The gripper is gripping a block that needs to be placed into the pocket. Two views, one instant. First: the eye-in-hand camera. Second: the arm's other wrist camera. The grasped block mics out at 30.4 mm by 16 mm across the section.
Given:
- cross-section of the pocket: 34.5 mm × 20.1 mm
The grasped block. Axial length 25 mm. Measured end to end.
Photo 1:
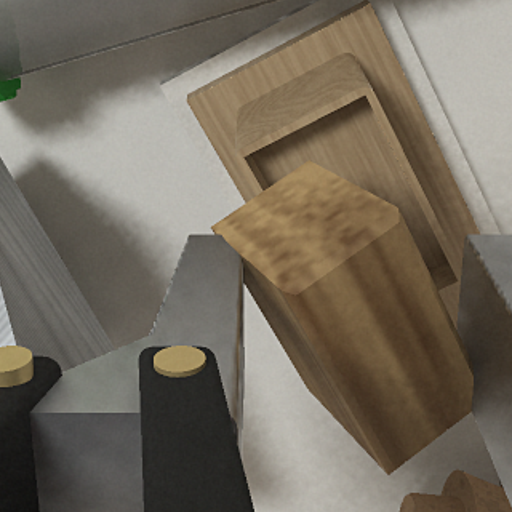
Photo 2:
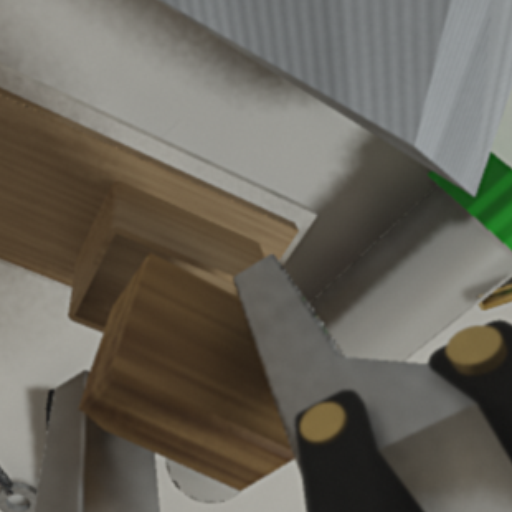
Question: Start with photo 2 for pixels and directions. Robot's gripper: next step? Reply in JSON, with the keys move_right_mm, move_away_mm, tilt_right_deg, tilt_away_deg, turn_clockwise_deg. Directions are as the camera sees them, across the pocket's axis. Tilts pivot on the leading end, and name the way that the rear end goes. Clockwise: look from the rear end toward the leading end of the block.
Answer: {"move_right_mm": -6.3, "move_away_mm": 6.2, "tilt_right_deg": 17, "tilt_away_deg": -14, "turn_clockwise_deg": 0}
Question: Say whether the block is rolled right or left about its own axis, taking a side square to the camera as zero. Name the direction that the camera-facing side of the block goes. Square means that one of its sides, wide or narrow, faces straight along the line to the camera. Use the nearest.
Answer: Right
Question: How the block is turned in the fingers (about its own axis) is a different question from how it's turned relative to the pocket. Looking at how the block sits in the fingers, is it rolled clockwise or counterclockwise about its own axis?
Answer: Counterclockwise
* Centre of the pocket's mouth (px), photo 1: (354, 221)
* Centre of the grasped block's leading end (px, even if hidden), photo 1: (305, 277)
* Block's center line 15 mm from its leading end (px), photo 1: (356, 318)
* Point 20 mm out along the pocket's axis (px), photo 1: (372, 279)
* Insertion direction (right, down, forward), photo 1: [-0.02, -0.38, 0.93]
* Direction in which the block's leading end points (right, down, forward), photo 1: [-0.38, -0.28, 0.88]
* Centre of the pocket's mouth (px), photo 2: (173, 308)
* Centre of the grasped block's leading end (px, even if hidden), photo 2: (209, 315)
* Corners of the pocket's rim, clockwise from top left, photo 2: (115, 233), (275, 301), (224, 374), (73, 315)
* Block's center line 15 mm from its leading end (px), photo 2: (194, 384)
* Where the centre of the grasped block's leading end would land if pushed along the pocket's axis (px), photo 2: (202, 276)
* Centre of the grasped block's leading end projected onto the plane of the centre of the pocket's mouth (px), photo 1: (299, 237)
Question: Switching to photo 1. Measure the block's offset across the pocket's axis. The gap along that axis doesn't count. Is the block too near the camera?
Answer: No
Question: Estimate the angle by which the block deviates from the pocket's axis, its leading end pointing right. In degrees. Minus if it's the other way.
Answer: -22
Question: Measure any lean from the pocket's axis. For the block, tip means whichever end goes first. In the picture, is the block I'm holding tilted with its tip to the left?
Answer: Yes
